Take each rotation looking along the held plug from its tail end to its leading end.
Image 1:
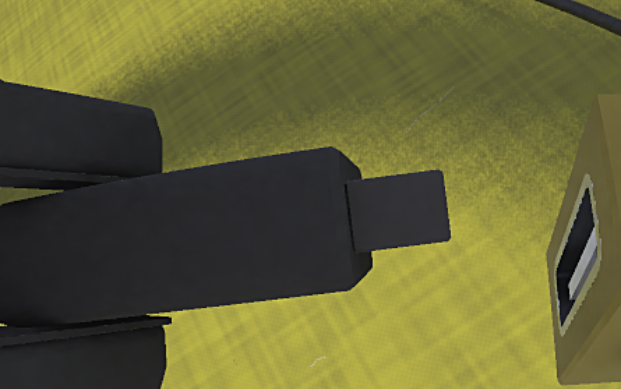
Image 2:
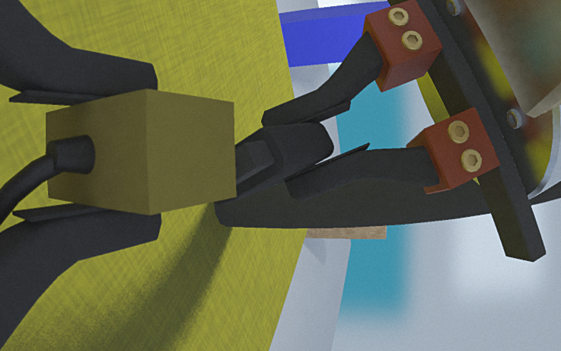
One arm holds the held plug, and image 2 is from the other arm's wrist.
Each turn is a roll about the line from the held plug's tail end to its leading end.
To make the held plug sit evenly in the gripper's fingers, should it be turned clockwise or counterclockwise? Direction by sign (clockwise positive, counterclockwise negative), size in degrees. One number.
-2.3
